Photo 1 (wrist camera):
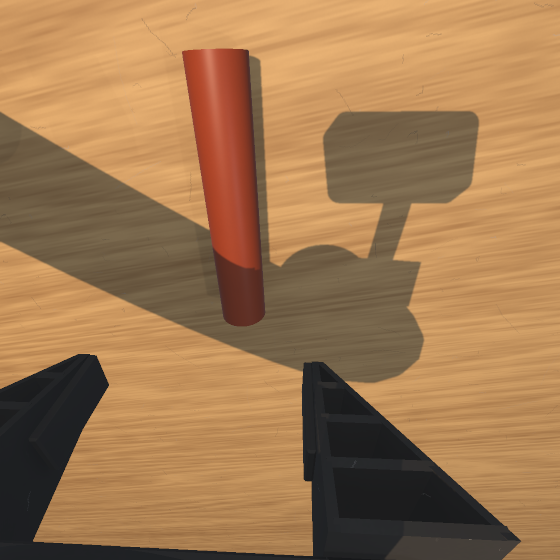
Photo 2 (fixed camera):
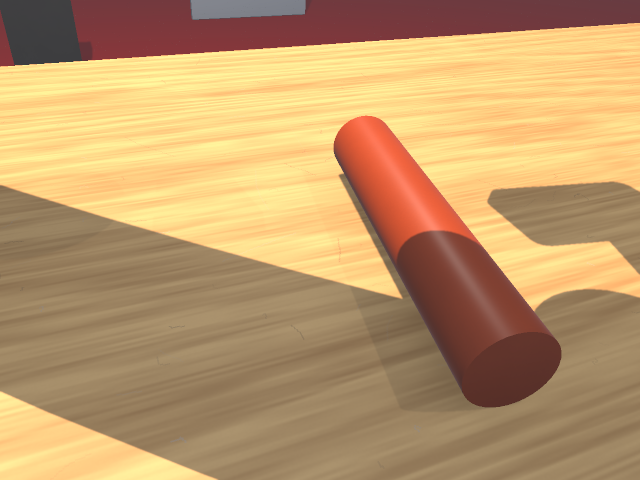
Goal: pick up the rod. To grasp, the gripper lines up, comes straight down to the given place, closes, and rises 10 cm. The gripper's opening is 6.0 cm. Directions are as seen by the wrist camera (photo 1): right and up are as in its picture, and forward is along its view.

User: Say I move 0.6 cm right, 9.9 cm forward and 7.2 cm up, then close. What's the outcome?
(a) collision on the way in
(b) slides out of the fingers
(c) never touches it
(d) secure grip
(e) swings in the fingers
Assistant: d

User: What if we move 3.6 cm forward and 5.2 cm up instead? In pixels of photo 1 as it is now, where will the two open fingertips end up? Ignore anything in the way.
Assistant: (151, 221) and (296, 224)

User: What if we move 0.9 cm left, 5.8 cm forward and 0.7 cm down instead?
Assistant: (151, 349) and (274, 353)

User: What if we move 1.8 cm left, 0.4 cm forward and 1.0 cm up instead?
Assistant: (54, 335) and (243, 341)
